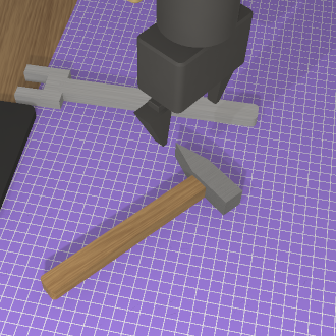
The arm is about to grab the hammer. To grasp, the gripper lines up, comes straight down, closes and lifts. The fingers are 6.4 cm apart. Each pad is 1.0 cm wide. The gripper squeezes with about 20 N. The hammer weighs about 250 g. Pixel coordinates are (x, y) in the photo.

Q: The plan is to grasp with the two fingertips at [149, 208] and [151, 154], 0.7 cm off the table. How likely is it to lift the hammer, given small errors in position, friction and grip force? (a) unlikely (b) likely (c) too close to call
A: a
